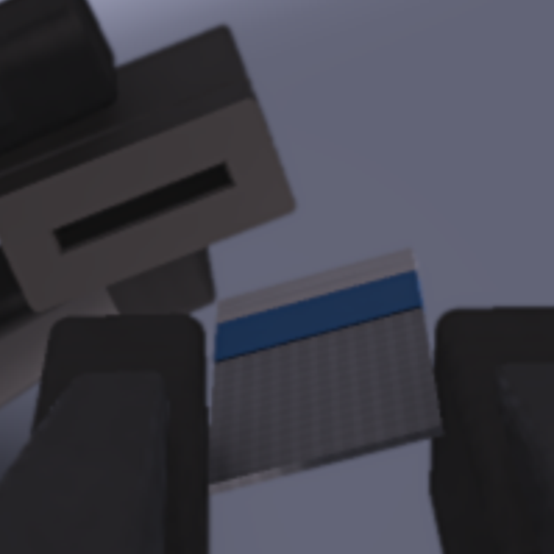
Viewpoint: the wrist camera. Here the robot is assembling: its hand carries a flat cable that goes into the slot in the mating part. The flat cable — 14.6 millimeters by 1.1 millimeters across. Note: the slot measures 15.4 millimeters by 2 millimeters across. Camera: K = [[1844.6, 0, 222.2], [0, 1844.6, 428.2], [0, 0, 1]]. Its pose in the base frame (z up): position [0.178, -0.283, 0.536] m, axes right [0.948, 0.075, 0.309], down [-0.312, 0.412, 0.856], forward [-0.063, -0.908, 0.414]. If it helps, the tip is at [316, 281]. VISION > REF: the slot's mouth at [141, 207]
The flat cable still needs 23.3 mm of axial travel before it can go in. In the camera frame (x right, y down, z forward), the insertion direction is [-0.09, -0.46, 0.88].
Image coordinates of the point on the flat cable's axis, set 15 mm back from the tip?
[320, 373]
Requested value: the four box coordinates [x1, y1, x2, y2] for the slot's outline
[52, 163, 231, 251]
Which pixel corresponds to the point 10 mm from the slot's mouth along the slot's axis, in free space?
[148, 252]
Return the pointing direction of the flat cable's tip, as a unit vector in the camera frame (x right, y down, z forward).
[0.03, -0.47, 0.88]
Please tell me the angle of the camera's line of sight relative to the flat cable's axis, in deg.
24
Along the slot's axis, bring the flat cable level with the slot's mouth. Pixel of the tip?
[277, 171]
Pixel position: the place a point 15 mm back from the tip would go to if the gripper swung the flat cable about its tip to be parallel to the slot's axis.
[348, 371]
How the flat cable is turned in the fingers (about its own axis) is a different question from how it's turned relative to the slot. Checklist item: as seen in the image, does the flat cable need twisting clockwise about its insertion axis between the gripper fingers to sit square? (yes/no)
Yes
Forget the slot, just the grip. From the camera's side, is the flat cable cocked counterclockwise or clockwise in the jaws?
counterclockwise
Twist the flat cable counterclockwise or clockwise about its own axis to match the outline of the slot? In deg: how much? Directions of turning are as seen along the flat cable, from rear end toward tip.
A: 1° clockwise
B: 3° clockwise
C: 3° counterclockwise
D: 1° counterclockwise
C
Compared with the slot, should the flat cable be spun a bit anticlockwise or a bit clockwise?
anticlockwise
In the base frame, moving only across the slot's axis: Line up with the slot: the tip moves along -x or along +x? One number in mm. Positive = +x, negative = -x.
-12
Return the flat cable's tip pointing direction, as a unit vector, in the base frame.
[0.12, -0.99, -0.03]
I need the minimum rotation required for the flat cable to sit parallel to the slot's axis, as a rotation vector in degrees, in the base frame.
[2, 0, -7]
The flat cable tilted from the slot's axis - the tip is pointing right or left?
Right
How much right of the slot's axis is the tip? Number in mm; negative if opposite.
+12
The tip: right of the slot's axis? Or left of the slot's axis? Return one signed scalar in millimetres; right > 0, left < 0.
+12
